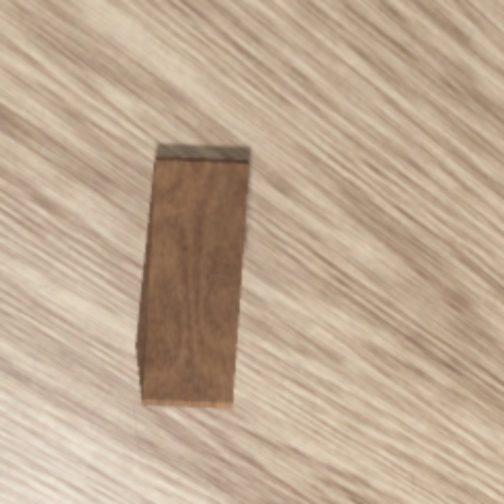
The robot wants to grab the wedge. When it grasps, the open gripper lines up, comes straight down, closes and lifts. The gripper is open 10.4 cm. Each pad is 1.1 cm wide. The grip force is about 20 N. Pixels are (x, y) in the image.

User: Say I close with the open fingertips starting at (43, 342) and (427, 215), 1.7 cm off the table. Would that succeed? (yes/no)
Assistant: no
